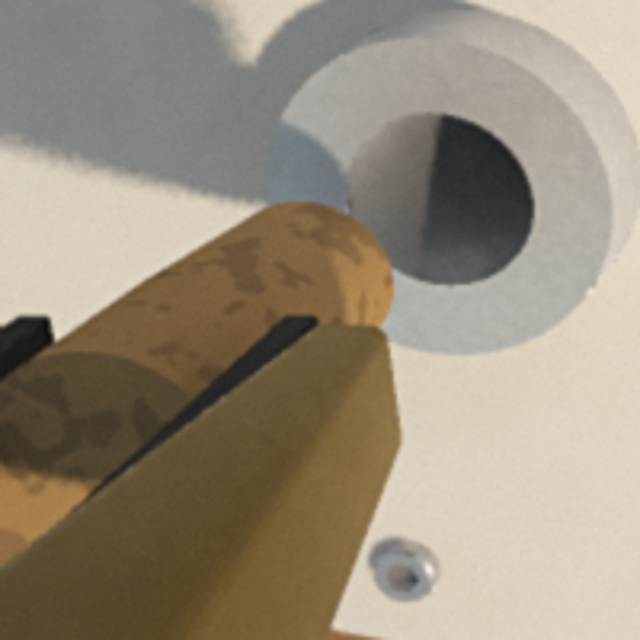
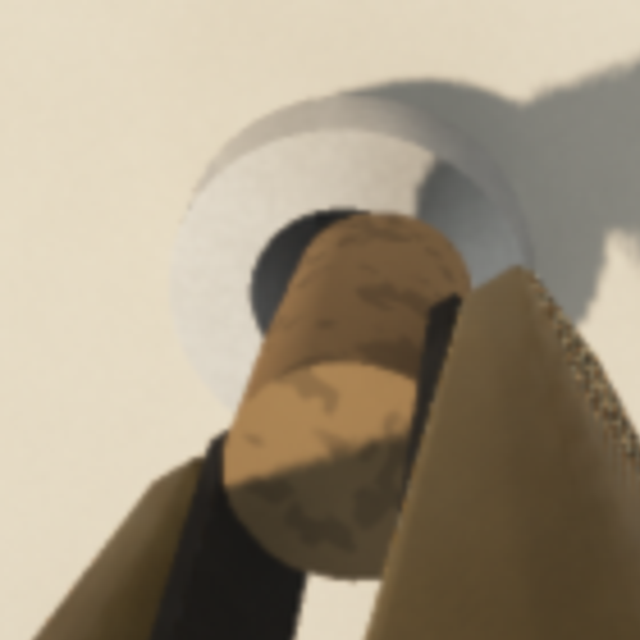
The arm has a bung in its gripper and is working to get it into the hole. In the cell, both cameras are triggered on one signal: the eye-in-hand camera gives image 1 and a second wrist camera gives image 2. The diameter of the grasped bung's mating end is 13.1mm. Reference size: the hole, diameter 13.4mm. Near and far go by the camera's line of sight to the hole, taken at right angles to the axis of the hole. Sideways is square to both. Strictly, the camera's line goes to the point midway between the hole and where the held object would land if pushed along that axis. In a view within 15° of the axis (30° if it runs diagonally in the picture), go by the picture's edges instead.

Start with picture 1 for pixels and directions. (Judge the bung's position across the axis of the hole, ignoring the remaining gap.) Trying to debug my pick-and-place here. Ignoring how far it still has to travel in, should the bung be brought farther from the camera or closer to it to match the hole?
Closer
